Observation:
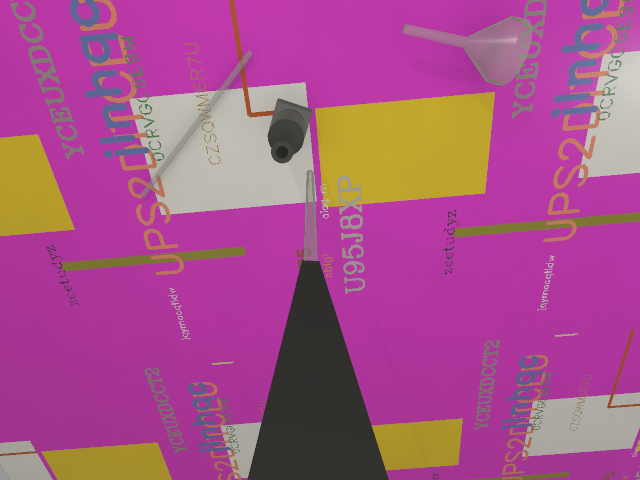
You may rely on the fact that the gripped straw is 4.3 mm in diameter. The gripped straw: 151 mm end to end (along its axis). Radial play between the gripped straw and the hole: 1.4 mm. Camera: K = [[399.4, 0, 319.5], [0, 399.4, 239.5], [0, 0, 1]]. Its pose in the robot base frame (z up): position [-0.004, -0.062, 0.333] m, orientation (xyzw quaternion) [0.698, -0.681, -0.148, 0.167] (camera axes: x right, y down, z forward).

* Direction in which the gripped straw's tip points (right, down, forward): [-0.02, -0.41, 0.91]
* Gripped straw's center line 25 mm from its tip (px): (310, 186)
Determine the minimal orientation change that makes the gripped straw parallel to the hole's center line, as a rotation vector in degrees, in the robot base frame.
[0, -1, 0]
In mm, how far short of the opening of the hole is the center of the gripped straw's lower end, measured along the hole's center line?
Hard to tell when looking along the axis: about 1 to 25 mm. A side view would settle it.
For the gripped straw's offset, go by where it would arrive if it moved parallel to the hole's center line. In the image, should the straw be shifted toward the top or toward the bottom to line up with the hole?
Toward the top
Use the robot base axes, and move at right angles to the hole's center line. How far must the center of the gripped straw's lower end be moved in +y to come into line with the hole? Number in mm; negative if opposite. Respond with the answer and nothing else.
16.1
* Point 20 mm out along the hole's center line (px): (279, 161)
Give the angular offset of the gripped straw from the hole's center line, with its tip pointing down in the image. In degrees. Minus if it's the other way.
1.2
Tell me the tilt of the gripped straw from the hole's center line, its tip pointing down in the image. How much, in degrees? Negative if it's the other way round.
1.2
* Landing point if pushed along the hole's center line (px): (310, 170)
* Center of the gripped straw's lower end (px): (310, 173)
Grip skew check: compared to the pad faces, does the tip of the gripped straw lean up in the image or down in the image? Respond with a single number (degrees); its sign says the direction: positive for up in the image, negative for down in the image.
-1.2
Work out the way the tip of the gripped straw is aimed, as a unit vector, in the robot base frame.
[-0.02, 0.00, -1.00]
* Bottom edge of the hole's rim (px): (282, 158)
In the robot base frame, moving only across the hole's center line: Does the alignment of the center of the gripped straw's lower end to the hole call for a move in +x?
Yes
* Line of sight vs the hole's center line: 13.9°
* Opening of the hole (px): (282, 152)
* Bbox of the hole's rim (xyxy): [275, 146, 288, 158]
